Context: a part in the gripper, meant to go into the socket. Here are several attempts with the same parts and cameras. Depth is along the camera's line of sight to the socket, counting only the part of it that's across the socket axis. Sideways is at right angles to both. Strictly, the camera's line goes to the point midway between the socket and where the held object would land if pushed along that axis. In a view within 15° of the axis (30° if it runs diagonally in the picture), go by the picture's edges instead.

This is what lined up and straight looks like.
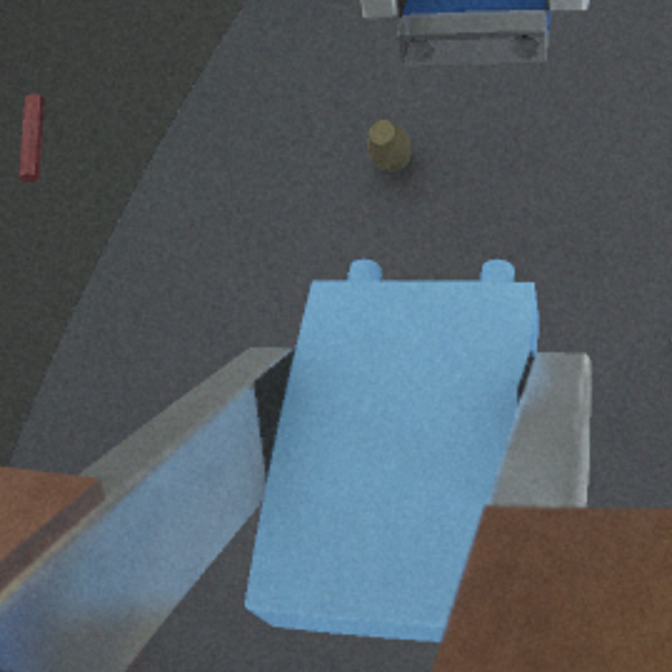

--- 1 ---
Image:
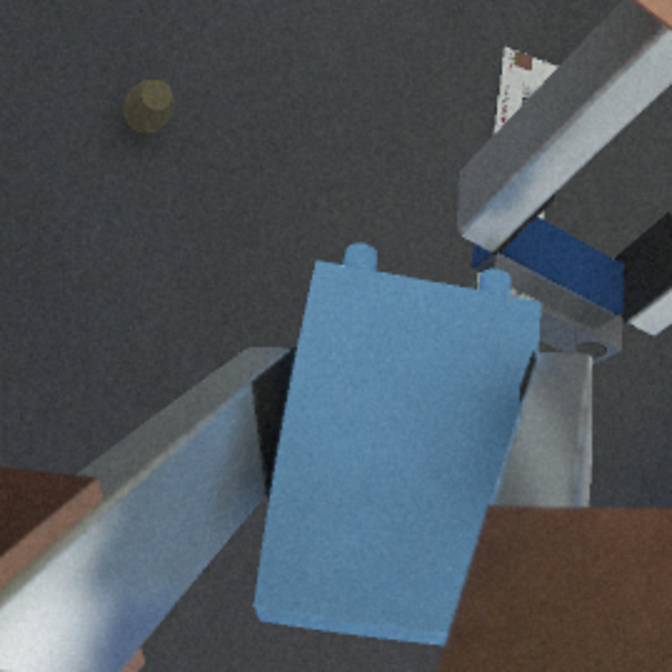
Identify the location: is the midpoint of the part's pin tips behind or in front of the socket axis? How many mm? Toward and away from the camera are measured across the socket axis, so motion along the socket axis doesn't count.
22.4 mm in front
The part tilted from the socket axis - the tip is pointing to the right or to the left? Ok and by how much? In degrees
2° left
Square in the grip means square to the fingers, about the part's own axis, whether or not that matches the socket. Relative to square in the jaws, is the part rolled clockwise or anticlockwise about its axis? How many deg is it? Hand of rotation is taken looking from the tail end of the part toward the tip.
20° clockwise
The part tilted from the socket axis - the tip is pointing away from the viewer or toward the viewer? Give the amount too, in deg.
2° toward
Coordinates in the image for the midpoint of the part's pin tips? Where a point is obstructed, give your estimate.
[429, 263]
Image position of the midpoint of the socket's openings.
[546, 328]

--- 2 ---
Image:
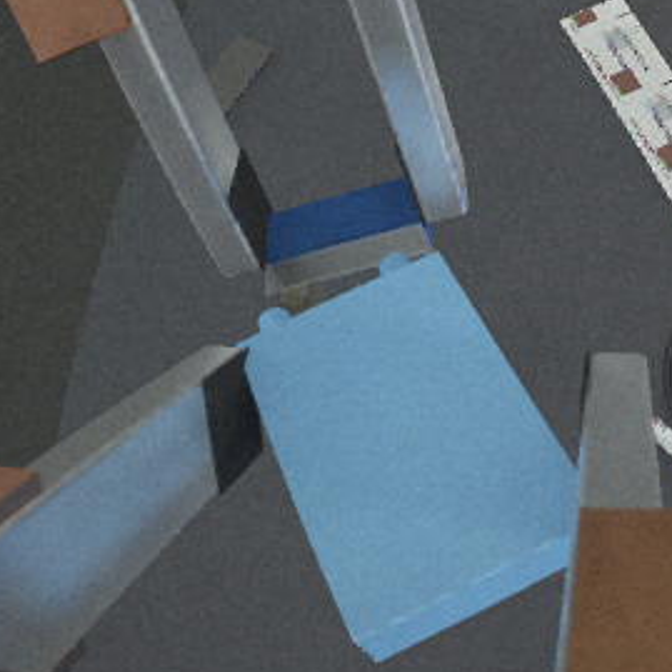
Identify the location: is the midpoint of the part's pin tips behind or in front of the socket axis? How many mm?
9.3 mm in front
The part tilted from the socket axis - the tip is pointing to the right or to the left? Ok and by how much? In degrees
17° left
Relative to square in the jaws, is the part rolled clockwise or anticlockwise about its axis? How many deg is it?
1° anticlockwise
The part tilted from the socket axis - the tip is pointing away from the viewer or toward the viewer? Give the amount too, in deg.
7° away
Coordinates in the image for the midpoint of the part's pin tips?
[332, 289]
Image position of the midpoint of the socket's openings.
[351, 288]

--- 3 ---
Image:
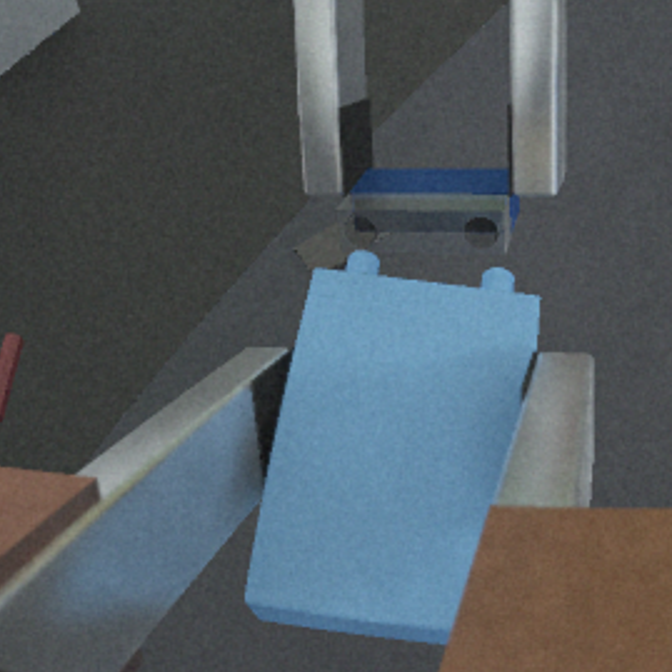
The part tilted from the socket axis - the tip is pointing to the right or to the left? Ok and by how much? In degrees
13° left
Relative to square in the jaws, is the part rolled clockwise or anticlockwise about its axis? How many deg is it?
12° clockwise
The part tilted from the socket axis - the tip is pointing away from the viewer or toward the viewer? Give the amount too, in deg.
22° toward
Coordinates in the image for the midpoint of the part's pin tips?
[431, 266]
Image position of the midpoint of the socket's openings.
[419, 231]

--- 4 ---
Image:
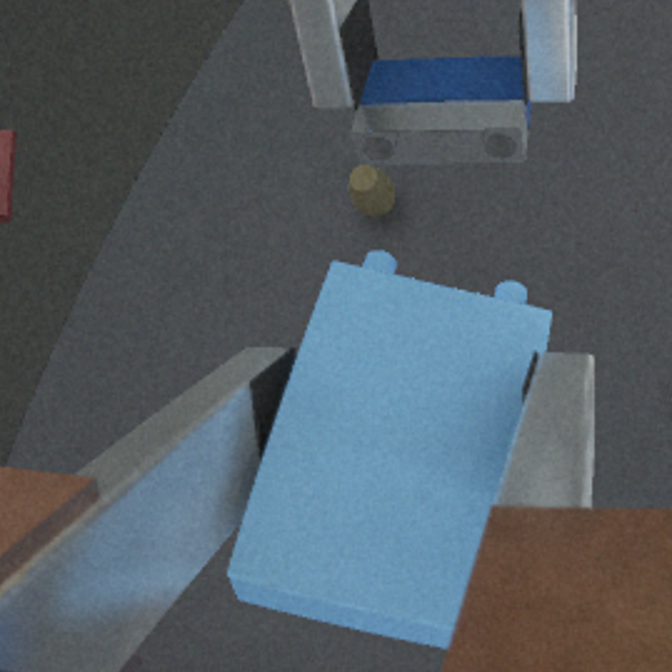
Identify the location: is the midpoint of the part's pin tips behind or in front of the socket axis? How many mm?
5.2 mm behind
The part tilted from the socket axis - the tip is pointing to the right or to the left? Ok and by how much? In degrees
5° right
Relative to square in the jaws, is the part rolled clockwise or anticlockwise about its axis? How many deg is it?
15° clockwise
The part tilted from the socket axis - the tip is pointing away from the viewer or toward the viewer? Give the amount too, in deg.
4° away
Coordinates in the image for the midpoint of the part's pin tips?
[447, 274]
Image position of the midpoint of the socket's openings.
[437, 147]

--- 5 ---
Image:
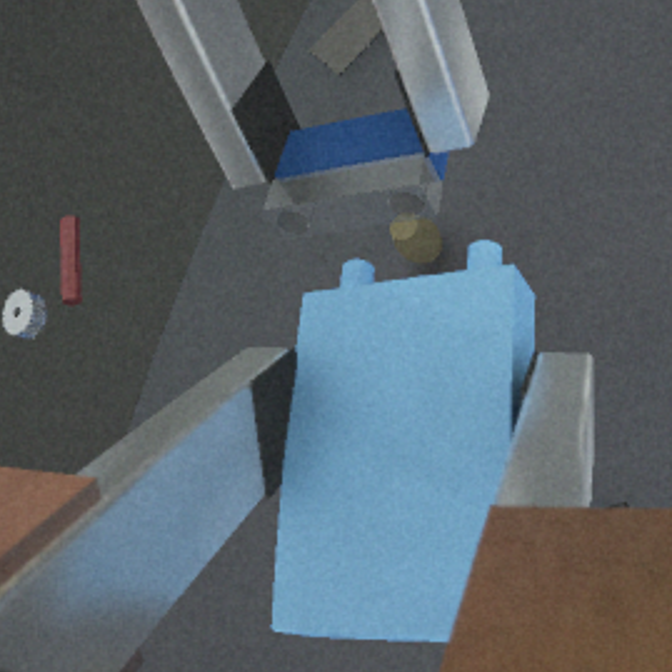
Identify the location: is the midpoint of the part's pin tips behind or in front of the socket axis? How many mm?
8.1 mm in front
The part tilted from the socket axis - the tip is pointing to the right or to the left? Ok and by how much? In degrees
6° left
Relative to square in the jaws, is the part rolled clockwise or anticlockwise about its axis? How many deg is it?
12° anticlockwise
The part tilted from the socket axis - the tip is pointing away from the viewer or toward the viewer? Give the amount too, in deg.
8° toward
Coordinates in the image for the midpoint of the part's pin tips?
[420, 255]
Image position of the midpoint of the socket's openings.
[347, 213]

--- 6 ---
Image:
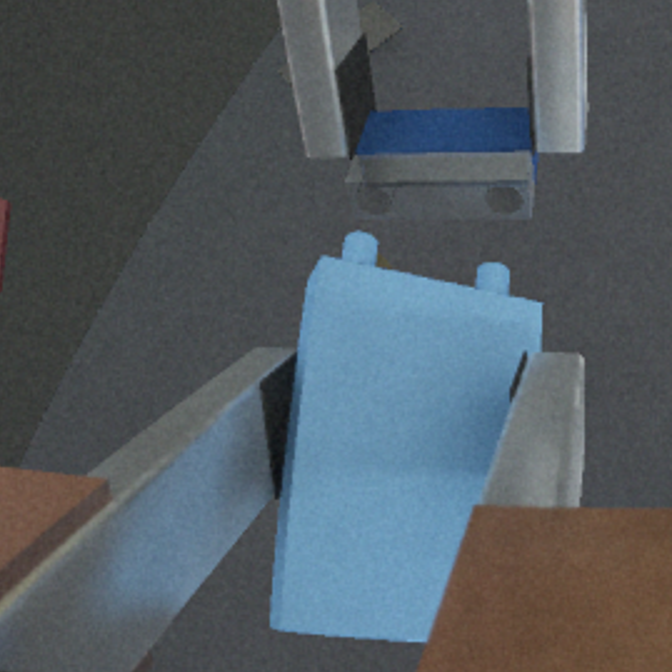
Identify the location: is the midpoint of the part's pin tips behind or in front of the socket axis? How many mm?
2.0 mm behind
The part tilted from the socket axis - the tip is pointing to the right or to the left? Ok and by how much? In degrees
6° left
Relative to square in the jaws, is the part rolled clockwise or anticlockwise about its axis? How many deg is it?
30° clockwise
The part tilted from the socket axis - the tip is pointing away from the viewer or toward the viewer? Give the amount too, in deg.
18° toward
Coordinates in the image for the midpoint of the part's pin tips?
[429, 252]
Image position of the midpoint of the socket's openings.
[437, 200]
